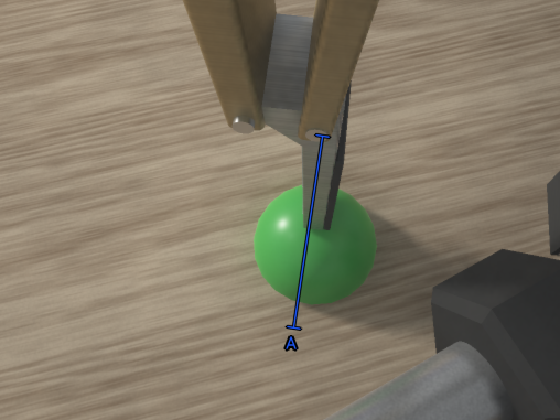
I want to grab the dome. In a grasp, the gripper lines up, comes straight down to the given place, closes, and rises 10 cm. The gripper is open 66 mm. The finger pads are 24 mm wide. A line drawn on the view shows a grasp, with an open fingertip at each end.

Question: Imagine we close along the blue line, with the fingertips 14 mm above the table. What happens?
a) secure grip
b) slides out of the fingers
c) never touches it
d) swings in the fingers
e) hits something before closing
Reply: b
